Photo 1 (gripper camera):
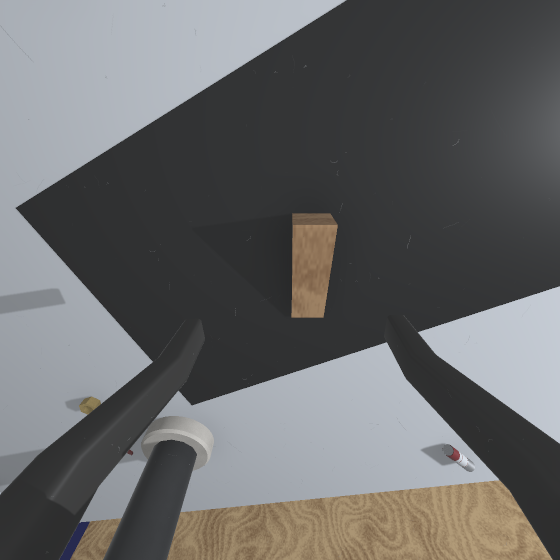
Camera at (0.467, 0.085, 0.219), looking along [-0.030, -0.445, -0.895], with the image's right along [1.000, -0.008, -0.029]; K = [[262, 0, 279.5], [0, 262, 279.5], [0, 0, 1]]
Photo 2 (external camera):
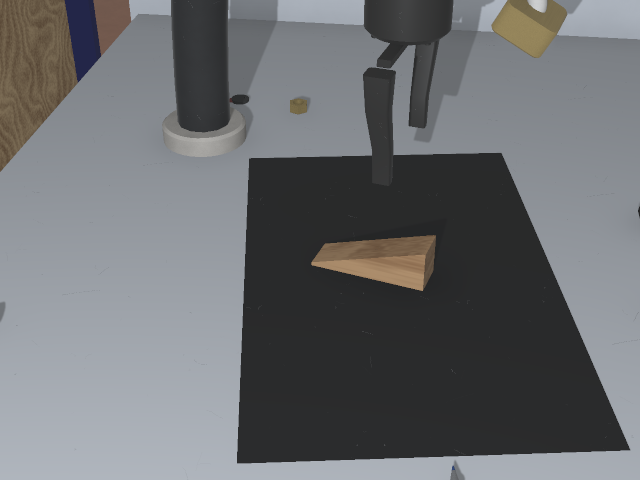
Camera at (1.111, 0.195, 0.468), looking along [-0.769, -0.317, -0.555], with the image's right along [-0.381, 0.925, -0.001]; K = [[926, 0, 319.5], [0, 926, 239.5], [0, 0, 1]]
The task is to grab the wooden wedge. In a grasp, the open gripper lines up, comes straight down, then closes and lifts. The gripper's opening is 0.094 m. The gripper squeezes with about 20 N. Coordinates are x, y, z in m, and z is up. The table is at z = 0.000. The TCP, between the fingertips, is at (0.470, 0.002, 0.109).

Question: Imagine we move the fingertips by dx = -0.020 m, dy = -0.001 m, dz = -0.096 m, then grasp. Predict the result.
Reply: A finger hits the wooden wedge on the way in.

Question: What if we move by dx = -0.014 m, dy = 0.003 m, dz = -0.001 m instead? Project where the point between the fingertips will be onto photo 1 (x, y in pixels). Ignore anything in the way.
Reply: (266, 322)

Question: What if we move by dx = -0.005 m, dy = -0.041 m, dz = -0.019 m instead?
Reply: (284, 361)

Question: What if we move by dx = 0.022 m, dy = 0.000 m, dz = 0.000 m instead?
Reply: (335, 329)

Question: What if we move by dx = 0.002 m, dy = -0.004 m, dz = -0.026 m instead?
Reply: (296, 307)
